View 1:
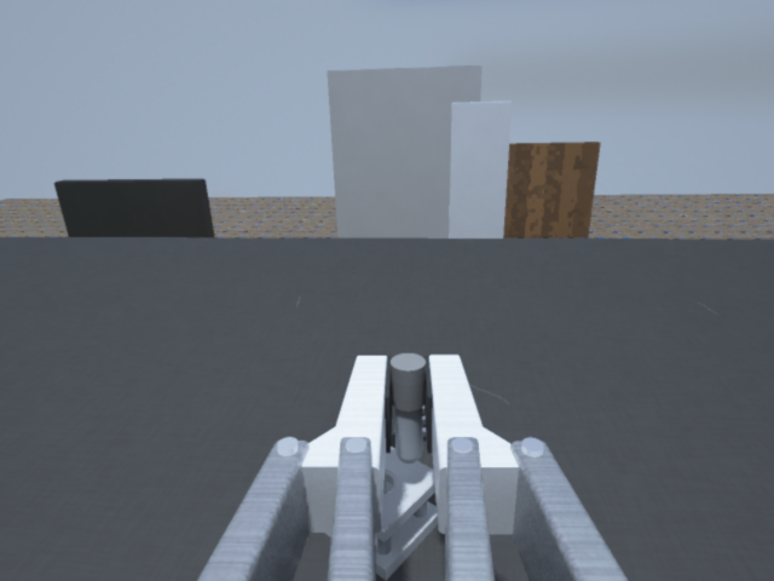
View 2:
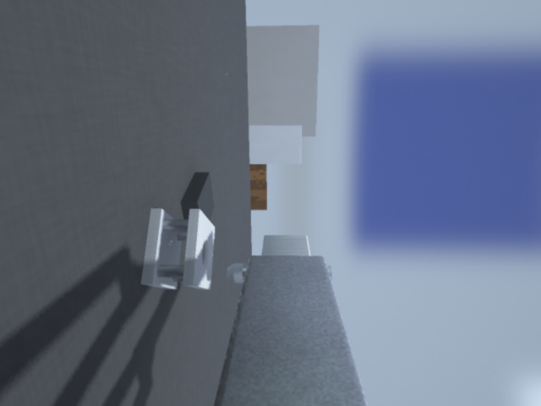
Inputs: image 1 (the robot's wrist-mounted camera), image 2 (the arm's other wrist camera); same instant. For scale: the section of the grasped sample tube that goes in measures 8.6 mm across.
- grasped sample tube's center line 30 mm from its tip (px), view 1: [408, 379]
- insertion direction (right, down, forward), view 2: [-1.00, -0.01, 0.04]
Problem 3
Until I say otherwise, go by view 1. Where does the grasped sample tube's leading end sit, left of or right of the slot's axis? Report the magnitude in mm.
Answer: right, 10 mm
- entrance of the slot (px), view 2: [205, 253]
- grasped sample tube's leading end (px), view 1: [409, 460]
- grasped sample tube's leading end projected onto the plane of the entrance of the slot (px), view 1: [409, 481]
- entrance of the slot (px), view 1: [379, 481]
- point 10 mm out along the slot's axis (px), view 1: [378, 456]
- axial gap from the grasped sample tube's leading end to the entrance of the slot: 9 mm
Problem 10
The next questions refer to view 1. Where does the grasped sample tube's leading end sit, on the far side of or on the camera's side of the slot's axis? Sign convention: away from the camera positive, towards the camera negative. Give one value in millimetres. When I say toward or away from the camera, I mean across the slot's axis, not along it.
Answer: 0
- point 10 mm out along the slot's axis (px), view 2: [228, 253]
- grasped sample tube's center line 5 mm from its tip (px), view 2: [238, 273]
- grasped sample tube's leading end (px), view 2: [226, 273]
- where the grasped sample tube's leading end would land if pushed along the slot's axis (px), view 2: [207, 272]
